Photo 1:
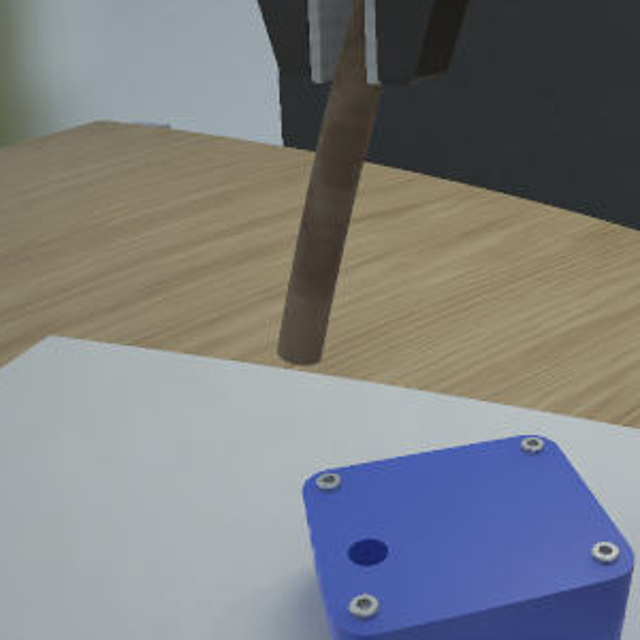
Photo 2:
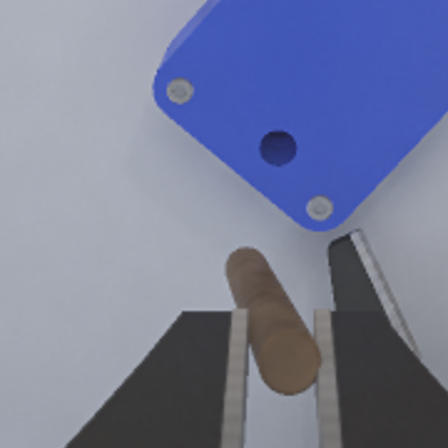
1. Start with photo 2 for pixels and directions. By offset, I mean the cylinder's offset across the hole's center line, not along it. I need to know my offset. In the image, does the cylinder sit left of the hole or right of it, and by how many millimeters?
Left of it, 4.5 mm
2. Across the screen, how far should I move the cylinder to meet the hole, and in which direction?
4.5 mm to the right
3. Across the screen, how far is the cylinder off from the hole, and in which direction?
4.5 mm to the left
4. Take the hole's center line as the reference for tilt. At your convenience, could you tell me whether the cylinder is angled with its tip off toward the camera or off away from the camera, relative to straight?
Away
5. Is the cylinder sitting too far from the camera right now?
Yes
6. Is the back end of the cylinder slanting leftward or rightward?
It slants rightward.
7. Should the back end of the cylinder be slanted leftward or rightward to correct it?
It should be slanted leftward.
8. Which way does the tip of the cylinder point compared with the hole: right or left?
Left
